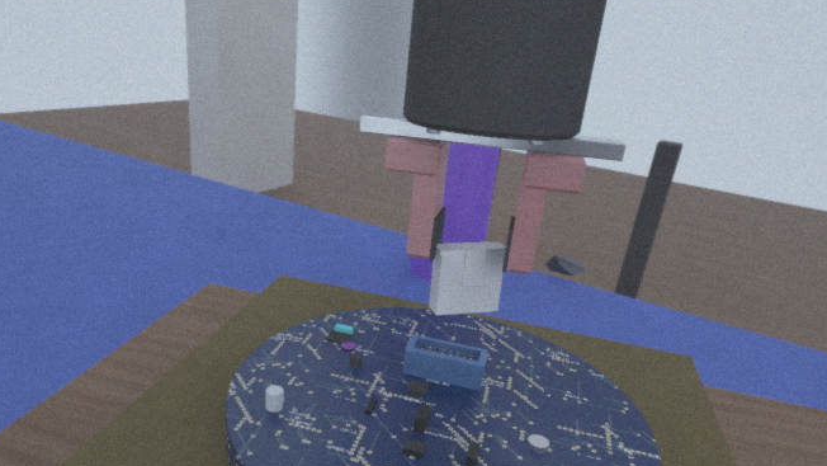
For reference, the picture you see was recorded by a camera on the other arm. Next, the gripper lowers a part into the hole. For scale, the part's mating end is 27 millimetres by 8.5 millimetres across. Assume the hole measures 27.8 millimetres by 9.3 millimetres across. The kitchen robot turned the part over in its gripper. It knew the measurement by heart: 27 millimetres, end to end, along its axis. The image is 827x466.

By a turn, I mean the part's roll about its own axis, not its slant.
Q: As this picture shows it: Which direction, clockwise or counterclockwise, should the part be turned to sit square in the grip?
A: clockwise

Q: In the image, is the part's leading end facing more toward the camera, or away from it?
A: away
